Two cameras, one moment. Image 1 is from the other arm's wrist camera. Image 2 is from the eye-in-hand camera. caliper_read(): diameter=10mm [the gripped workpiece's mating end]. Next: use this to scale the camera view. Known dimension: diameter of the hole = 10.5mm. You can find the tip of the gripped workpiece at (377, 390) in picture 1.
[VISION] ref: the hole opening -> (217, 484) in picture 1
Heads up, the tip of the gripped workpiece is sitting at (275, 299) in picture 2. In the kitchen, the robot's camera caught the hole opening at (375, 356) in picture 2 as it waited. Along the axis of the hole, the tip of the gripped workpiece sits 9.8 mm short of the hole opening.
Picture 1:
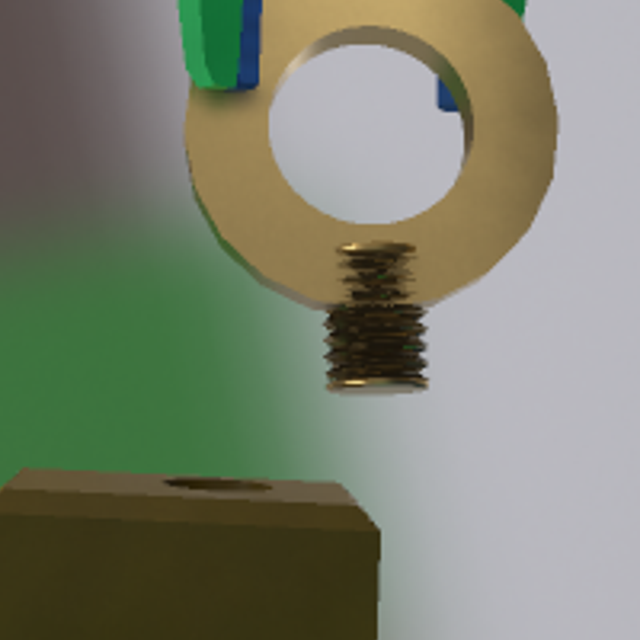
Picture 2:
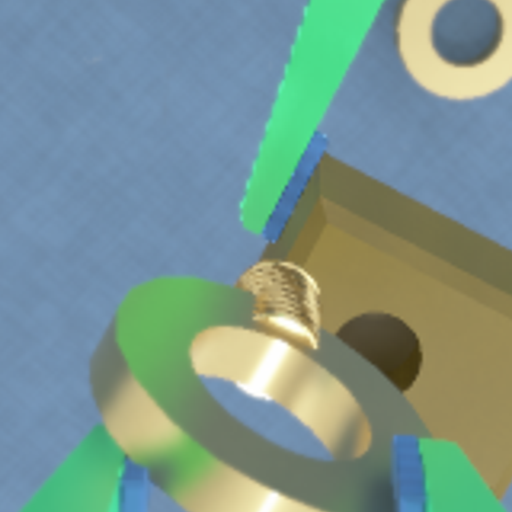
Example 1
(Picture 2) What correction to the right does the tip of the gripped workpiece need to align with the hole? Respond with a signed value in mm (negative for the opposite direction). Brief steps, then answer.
Tip at (275, 299), hole at (375, 356)
Gap along the axis ≈ 9.8 mm
Pushed straight in, it lands at (277, 274)
Its miss has a component of 95.4 px to the left
Scale that way ≈ 8.77 px/mm
Offset = 95.4 / 8.77 = 10.9 mm
Answer: +10.9
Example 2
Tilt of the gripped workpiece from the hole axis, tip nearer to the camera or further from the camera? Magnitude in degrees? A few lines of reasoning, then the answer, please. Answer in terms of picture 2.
Tip at (275, 299)
30 mm back along its center line: (264, 445)
If it were straight, that would be at (270, 395)
The difference has a component of 51.5 px further from the camera
At about 10.51 px/mm, that's 51.5 / 10.51 = 4.9 mm
Its tail end leans asin(4.9 / 30) = 9° that way, so its tip points nearer to the camera
Answer: Nearer, 9 degrees
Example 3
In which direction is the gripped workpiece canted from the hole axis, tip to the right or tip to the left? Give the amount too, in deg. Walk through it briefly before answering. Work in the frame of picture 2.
Tip at (275, 299)
30 mm back along its center line: (264, 445)
If it were straight, that would be at (270, 395)
The difference has a component of 7.8 px to the left
At about 10.86 px/mm, that's 7.8 / 10.86 = 0.7 mm
Its tail end leans asin(0.7 / 30) = 1° that way, so its tip points to the right
Answer: Right, 1 degree
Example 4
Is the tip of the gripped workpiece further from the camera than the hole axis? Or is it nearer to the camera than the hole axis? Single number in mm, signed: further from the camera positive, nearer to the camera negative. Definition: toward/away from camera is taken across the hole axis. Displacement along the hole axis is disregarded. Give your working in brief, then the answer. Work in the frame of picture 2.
Picture 2: tip at (275, 299), hole at (375, 356)
Picture 1: tip at (377, 390), hole at (217, 484)
Let g be the gap along the axis, d the offset away from picture 2's camera, and s the offset to the right in picture 2
s ≈ -10.9 mm
In picture 2 it looks -7.1 mm out along the axis: 0.32 g + 0.94 d + 0.08 s = -7.1
In picture 1 it looks 9.4 mm out along the axis: 0.99 g + 0.09 d - 0.06 s = 9.4
Solving: g = 9.7 mm, d = -9.9 mm
Answer: -9.9
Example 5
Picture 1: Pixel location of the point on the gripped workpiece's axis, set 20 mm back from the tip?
(369, 180)
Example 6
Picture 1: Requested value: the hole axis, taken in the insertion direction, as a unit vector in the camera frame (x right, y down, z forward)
[-0.04, 1.00, -0.02]
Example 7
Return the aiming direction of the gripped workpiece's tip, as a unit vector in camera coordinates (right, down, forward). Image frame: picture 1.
[0.01, 0.98, -0.17]
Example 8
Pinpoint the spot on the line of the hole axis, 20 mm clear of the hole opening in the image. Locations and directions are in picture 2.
(383, 419)
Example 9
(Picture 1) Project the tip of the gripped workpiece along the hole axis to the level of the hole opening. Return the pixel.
(373, 495)
